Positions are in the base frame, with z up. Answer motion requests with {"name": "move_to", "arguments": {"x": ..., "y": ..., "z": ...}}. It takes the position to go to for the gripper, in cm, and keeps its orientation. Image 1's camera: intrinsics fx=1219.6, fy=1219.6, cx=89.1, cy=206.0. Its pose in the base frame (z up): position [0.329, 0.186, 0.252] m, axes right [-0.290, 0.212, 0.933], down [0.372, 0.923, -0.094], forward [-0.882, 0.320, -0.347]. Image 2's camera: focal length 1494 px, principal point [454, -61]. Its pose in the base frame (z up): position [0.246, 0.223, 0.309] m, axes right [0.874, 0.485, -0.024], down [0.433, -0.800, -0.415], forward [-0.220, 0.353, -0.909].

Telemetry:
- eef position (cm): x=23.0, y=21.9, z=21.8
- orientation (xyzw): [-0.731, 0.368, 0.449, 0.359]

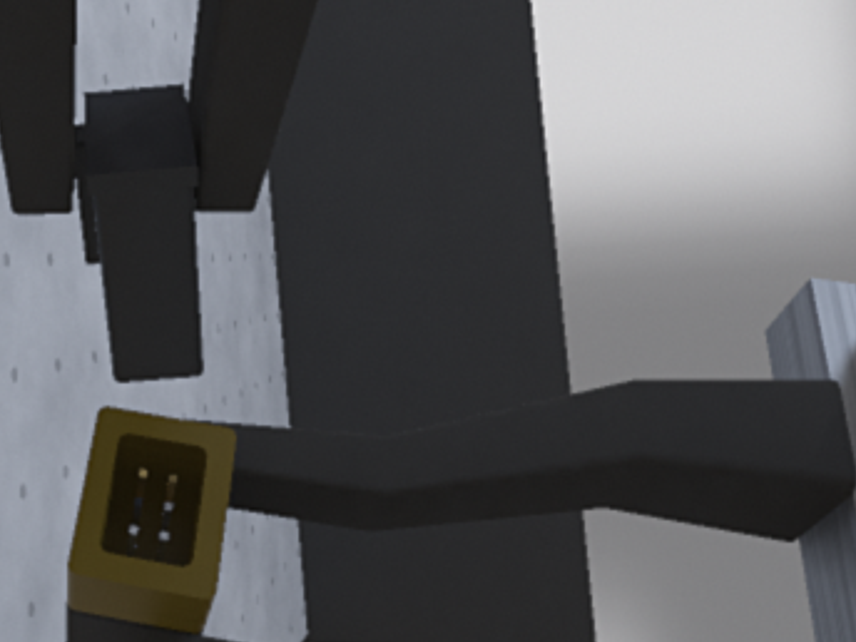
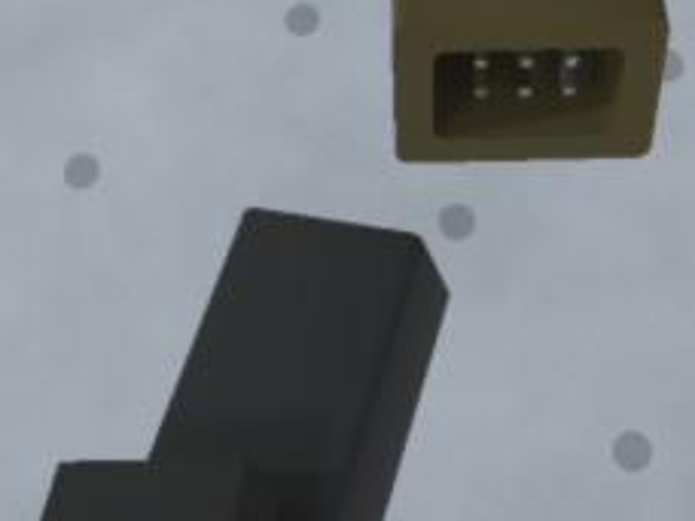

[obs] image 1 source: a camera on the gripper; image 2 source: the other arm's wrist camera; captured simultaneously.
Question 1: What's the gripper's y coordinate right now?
21.9
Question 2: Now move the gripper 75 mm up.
{"name": "move_to", "arguments": {"x": 23.0, "y": 21.9, "z": 29.3}}
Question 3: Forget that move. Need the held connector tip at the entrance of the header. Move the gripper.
{"name": "move_to", "arguments": {"x": 23.5, "y": 23.4, "z": 21.6}}
